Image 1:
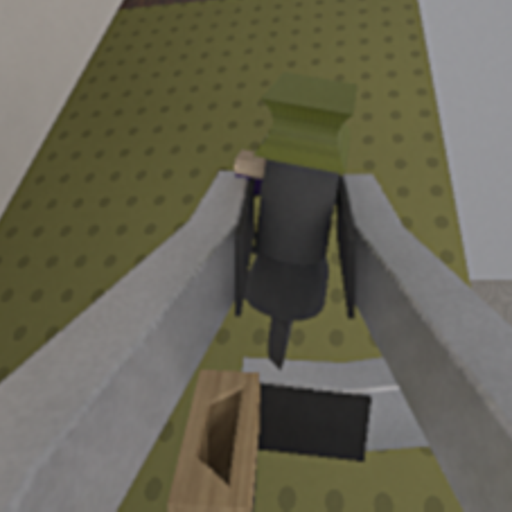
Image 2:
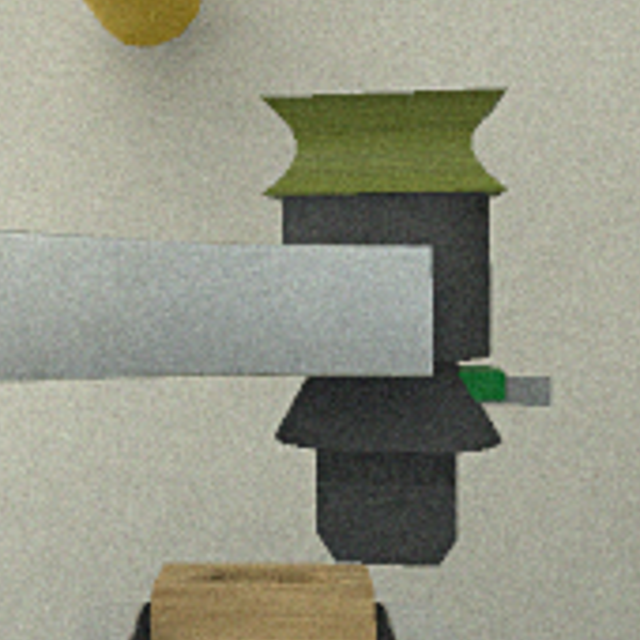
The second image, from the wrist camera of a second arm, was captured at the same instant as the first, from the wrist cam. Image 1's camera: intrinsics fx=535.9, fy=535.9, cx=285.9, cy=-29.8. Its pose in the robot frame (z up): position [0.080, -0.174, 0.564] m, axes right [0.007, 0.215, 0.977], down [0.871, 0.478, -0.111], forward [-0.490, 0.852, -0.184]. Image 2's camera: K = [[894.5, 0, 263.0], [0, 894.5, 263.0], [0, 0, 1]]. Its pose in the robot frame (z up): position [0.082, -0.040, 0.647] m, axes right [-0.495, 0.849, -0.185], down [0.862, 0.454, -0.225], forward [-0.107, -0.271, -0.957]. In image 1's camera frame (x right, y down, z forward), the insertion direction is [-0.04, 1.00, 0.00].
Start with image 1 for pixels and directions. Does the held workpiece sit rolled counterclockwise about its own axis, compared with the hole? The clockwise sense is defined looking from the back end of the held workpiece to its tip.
No
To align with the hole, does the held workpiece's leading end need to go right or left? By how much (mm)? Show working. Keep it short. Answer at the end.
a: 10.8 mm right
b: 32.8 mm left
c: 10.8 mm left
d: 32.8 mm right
Tip at [278, 348], hole at [220, 428]
Gap along the axis ≈ 4.4 mm
Pushed straight in, it lands at [277, 369]
Its miss has a component of 55.1 px right
Scale that way ≈ 5.09 px/mm
Offset = 55.1 / 5.09 = 10.8 mm
Final answer: c
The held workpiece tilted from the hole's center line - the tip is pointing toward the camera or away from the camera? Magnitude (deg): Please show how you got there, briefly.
If it were straight, the held workpiece would be seen about 55° from end-on
It's seen about 54° from end-on
Its back end leans 55 - 54 = 1° toward the camera, so its tip points away from the camera
Final answer: Away, 1 degree
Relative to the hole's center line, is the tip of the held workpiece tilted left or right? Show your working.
Tip at [278, 348]
50 mm back along its center line: [311, 114]
If it were straight, that would be at [287, 111]
The difference has a component of 23.7 px right
At about 4.76 px/mm, that's 23.7 / 4.76 = 5.0 mm
Its back end leans asin(5.0 / 50) = 6° that way, so its tip points left
Final answer: Left
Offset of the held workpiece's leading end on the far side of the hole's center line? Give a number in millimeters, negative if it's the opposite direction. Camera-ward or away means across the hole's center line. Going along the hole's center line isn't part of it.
14.5
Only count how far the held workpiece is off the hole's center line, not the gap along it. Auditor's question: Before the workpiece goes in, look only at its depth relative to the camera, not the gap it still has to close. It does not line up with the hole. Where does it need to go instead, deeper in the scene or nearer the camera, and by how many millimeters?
Nearer the camera, 14.5 mm
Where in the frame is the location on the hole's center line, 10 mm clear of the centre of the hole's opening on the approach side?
[222, 374]
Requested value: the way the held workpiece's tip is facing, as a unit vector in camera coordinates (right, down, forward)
[-0.14, 0.99, 0.02]
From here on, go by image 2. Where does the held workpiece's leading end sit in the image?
[387, 560]
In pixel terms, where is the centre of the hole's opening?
[264, 575]
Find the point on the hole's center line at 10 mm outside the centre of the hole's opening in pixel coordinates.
[264, 498]
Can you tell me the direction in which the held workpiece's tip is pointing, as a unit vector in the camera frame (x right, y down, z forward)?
[0.01, 1.00, 0.02]
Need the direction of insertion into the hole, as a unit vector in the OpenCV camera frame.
[0.00, 1.00, -0.08]
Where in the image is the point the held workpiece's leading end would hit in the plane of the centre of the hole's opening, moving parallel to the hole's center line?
[387, 598]
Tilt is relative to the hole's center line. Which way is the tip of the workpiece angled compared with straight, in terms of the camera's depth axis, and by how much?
Away from the camera, 6°
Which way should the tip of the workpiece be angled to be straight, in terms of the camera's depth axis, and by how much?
Toward the camera, 6°
